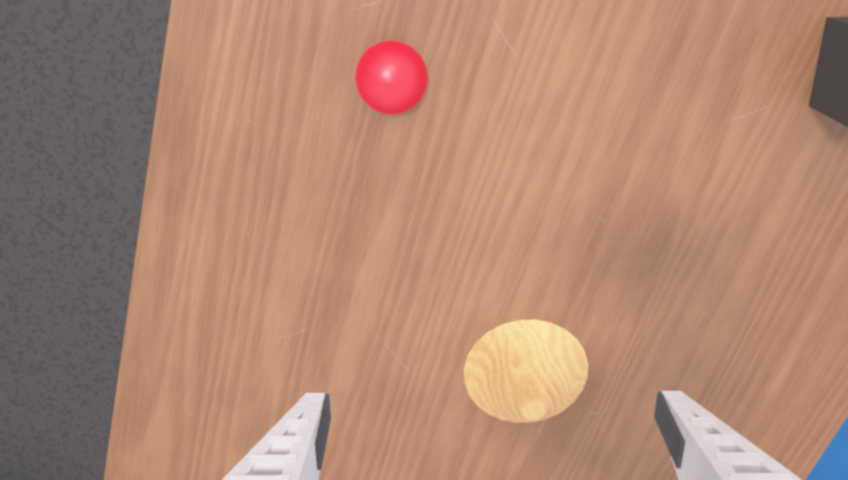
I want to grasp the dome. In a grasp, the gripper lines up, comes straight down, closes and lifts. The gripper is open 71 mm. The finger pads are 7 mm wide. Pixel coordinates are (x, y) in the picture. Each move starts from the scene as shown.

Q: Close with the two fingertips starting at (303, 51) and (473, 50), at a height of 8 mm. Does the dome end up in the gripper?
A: No

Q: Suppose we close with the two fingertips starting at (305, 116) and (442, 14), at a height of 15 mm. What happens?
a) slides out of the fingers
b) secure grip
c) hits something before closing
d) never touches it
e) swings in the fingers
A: d

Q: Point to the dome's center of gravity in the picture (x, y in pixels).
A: (391, 80)
